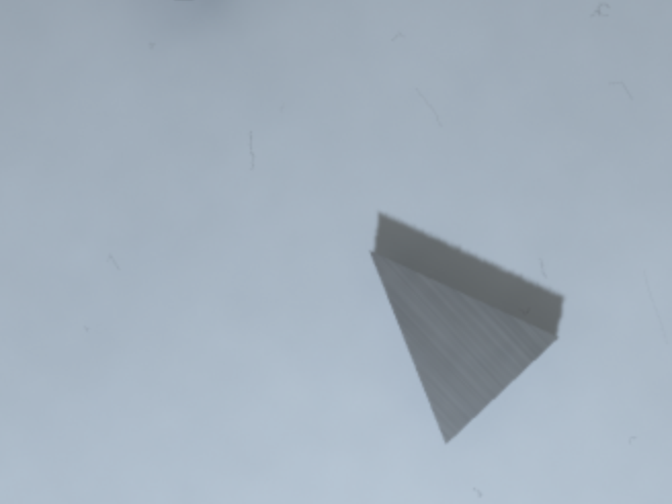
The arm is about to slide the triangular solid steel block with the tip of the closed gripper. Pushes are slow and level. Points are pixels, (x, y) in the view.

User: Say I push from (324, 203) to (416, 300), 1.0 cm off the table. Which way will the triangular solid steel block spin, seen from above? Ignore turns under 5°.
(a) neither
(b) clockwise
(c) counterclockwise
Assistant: a
